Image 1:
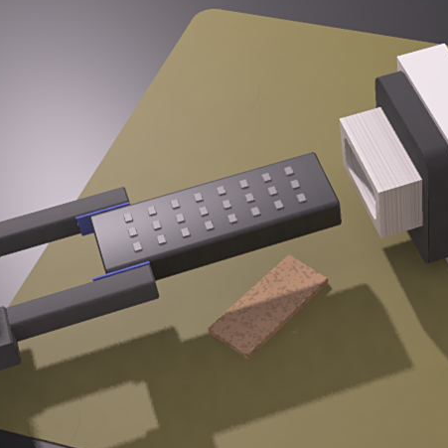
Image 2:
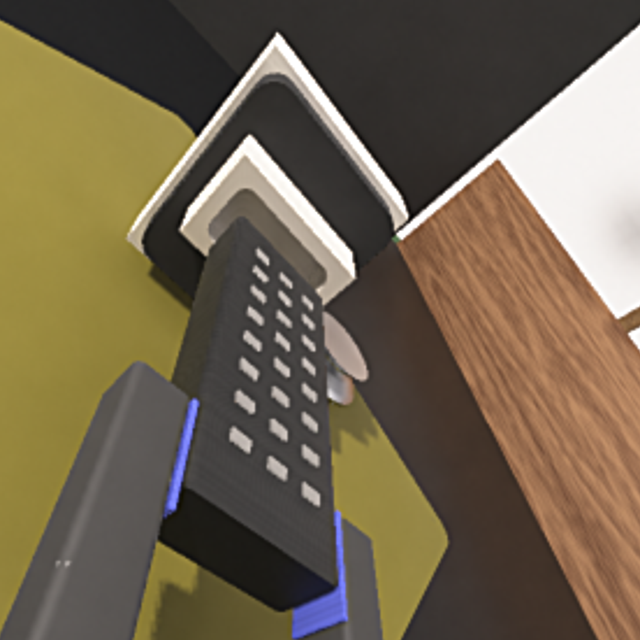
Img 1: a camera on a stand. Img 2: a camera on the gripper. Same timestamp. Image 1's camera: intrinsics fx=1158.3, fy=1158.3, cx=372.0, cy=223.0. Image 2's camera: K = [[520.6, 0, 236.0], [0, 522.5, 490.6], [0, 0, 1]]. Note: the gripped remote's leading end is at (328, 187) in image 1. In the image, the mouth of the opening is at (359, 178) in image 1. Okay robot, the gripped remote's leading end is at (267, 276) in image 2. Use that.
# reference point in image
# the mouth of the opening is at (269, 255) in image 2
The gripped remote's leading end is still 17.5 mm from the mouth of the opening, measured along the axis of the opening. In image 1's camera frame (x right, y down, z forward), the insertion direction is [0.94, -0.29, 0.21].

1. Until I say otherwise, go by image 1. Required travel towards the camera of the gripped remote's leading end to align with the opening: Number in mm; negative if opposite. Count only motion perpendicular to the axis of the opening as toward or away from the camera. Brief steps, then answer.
Image 1: tip at (328, 187), opening at (359, 178)
Image 2: tip at (267, 276), opening at (269, 255)
Let g be the gap along the axis, d the offset away from image 1's camera, and s the offset downward in image 1
s ≈ 0.0 mm
In image 1 it looks 17.1 mm out along the axis: 0.98 g + 0.21 d = 17.1
In image 2 it looks 0.0 mm across the axis (right is positive): -0.99 d + 0.12 s = 0.0
Solving: g = 17.4 mm, d = 0.0 mm
Final answer: 0.0
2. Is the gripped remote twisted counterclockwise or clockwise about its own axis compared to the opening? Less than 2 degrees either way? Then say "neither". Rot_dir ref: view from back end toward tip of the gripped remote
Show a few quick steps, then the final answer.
Across its tip, its midline runs from (315, 162) to (340, 213)
Matched to the opening, that would run from (315, 162) to (340, 213)
So it's rolled about 0°
Final answer: neither
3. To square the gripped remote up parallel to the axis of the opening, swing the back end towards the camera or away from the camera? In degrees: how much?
0 degrees
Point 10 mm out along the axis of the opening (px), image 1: (341, 183)
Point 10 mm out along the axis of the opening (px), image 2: (268, 267)
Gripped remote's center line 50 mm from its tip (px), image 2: (259, 356)
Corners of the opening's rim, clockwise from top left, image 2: (245, 181), (333, 278), (289, 316), (202, 231)
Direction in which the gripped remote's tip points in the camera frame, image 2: [0.08, -0.73, 0.68]
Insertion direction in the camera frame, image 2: [0.08, -0.73, 0.68]
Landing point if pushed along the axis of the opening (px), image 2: (269, 255)
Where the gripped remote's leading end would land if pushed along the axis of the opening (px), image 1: (359, 178)
